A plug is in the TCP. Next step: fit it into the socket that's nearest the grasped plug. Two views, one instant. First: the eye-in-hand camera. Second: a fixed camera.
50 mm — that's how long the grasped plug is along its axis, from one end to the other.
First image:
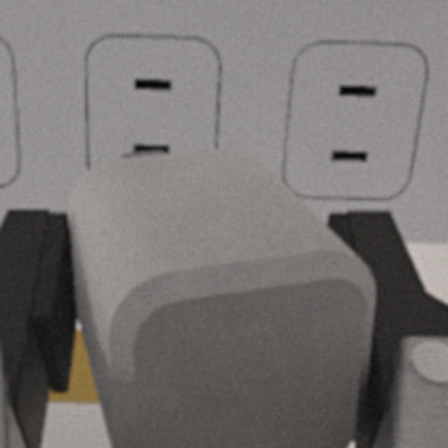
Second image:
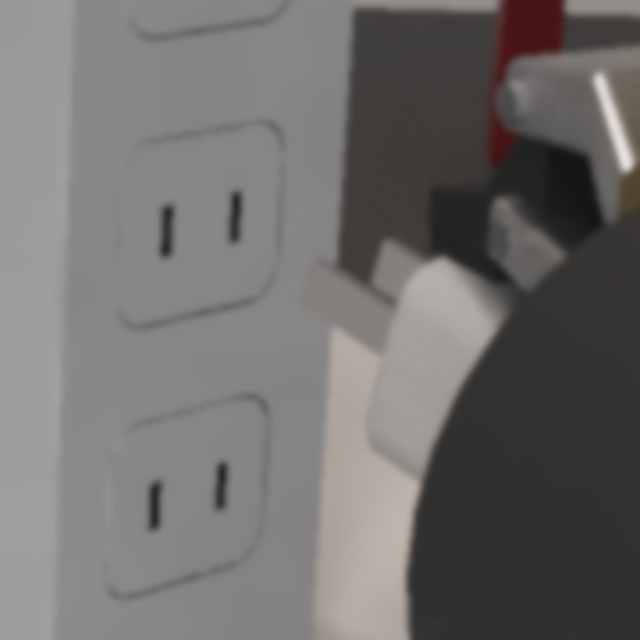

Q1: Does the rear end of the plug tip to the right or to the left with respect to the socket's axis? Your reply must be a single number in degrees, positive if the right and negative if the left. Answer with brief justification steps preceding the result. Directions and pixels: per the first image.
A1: Tip at (143, 193)
30 mm back along its center line: (195, 290)
If it were straight, that would be at (129, 294)
The difference has a component of 65.5 px to the right
At about 8.36 px/mm, that's 65.5 / 8.36 = 7.8 mm
Its rear end leans asin(7.8 / 30) = 15° that way, so its tip points to the left
Answer: 15

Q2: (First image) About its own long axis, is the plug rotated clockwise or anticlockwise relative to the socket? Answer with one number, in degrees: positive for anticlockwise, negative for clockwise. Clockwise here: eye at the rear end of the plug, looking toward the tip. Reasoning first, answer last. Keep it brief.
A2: Across its tip, its midline runs from (123, 196) to (162, 191)
Matched to the socket, that would run from (123, 195) to (162, 192)
So it's rolled about 2° anticlockwise
Answer: 2

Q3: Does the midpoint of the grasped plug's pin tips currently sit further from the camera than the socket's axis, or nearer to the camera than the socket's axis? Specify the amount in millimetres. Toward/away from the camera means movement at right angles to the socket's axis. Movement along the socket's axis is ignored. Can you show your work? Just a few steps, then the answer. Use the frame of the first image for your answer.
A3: The first image: tip at (143, 193), socket at (152, 117)
The second image: tip at (344, 270), socket at (201, 224)
Let g be the gap along the axis, d the offset away from the first image's camera, and s the offset to the right in the first image
s ≈ 0.2 mm
In the first image it looks 11.8 mm out along the axis: 0.31 g + 0.95 d = 11.8
In the second image it looks 18.4 mm out along the axis: 0.74 g - 0.65 d + 0.14 s = 18.4
Solving: g = 27.8 mm, d = 3.4 mm
Answer: further, 3.4 mm

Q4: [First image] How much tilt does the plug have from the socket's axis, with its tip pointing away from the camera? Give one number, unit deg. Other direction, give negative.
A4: 2
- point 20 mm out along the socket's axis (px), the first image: (147, 155)
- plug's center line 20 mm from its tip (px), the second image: (466, 346)
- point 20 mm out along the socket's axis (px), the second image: (316, 255)
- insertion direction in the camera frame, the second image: [-0.64, -0.27, 0.72]
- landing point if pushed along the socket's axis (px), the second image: (183, 226)
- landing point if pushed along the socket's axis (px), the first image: (151, 135)
